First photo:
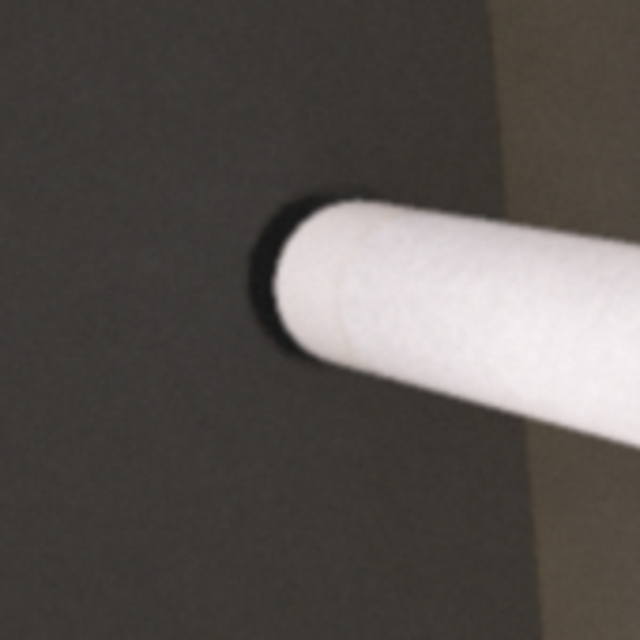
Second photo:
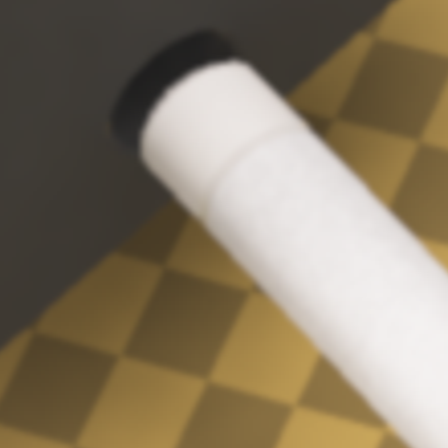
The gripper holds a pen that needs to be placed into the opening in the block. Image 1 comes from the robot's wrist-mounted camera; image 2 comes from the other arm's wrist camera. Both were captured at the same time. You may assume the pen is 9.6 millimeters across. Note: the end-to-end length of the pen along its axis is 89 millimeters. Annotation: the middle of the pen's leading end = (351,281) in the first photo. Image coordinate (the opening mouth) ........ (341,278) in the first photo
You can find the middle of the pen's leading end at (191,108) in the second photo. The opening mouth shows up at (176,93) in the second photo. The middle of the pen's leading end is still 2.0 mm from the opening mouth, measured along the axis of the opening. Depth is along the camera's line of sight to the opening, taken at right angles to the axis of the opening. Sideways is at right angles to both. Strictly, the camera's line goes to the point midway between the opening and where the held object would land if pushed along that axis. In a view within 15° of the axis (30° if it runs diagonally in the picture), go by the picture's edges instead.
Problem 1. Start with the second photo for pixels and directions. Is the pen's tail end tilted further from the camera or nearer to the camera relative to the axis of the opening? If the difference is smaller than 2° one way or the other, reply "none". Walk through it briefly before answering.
Leading end at (191,108)
20 mm back along its center line: (360,286)
If it were straight, that would be at (364,278)
The difference has a component of 3.2 px further from the camera
At about 6.89 px/mm, that's 3.2 / 6.89 = 0.5 mm
Its tail end leans asin(0.5 / 20) = 1° that way, so its leading end points nearer to the camera
=> none

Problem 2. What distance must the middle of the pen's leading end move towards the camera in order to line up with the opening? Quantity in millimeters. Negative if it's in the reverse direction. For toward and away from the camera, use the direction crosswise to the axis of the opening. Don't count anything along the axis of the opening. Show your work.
The second photo: leading end at (191,108), opening at (176,93)
The first photo: leading end at (351,281), opening at (341,278)
Let g be the gap along the axis, d the offset away from the second photo's camera, and s the offset downward in the second photo
s ≈ 0.0 mm
In the second photo it looks 1.6 mm out along the axis: 0.84 g + 0.54 d = 1.6
In the first photo it looks 0.6 mm out along the axis: 0.4 g + 0.85 d + 0.34 s = 0.6
Solving: g = 2.1 mm, d = -0.3 mm
=> -0.3

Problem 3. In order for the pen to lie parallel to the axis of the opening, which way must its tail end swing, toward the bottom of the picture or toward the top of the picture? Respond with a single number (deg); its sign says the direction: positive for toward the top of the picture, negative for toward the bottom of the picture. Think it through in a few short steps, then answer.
Leading end at (191,108)
20 mm back along its center line: (360,286)
If it were straight, that would be at (364,278)
The difference has a component of 8.3 px toward the bottom of the picture
At about 15.02 px/mm, that's 8.3 / 15.02 = 0.6 mm
Its tail end leans asin(0.6 / 20) = 2° that way, so its leading end points toward the top of the picture
=> 2
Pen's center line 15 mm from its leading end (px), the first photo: (479,309)
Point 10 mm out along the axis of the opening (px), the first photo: (417,292)
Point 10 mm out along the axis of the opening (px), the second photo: (260,176)
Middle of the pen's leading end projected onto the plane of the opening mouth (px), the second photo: (174,91)
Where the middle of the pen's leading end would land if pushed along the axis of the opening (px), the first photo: (336,279)
